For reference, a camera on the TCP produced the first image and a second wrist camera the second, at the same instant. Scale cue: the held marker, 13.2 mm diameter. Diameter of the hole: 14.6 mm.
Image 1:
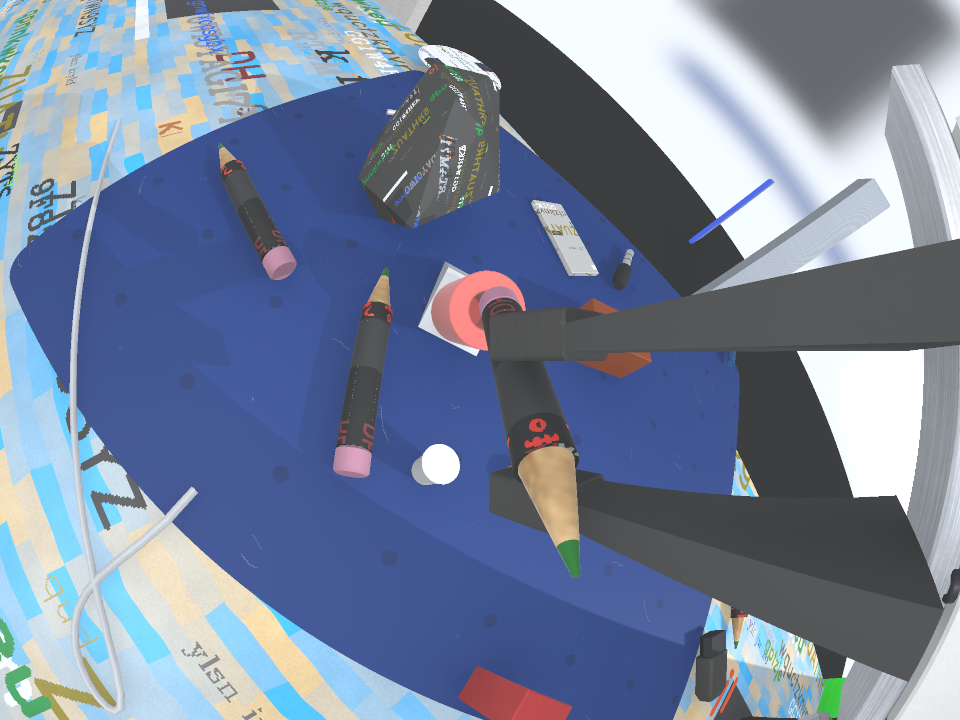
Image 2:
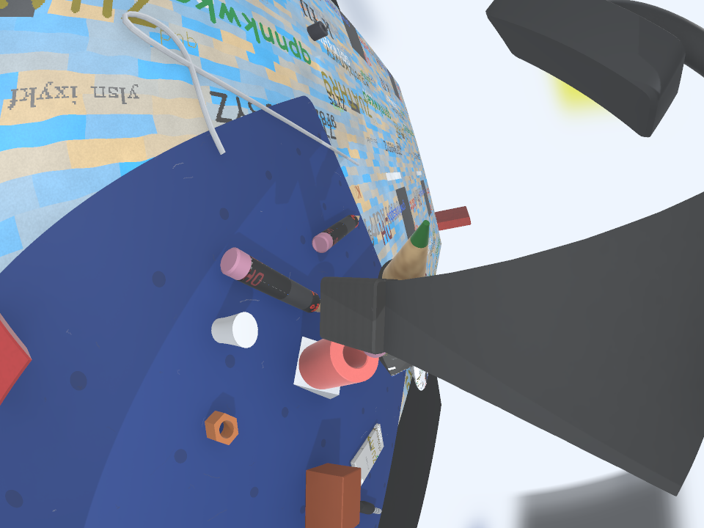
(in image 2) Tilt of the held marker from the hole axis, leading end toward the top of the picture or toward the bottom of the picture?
down
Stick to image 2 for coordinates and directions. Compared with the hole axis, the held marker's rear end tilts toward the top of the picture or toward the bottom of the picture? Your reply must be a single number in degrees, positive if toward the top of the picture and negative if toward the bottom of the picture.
11
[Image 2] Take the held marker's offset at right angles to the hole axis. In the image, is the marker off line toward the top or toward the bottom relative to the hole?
Toward the top
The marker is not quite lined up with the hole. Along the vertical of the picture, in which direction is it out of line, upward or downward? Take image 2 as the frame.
Upward
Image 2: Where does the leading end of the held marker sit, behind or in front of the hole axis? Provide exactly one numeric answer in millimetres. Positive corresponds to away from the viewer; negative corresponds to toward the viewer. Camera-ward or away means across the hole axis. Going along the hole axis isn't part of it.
2.3
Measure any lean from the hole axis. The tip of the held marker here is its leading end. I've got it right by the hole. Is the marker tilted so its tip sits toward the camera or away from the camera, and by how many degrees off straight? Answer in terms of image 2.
Tip away from the camera, 28°
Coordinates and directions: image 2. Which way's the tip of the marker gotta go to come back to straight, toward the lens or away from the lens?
Toward
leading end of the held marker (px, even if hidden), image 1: [498, 302]
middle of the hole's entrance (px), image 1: [488, 310]
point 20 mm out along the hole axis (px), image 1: [507, 309]
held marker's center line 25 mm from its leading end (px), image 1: [510, 343]
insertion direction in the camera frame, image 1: [-0.28, -0.10, 0.95]
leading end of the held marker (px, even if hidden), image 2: [374, 344]
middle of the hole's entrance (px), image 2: [355, 353]
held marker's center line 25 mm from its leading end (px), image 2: [381, 329]
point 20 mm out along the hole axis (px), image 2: [379, 344]
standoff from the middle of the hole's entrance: 14.0 mm
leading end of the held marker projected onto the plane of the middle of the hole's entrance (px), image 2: [358, 351]
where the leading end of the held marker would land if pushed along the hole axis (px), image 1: [486, 304]
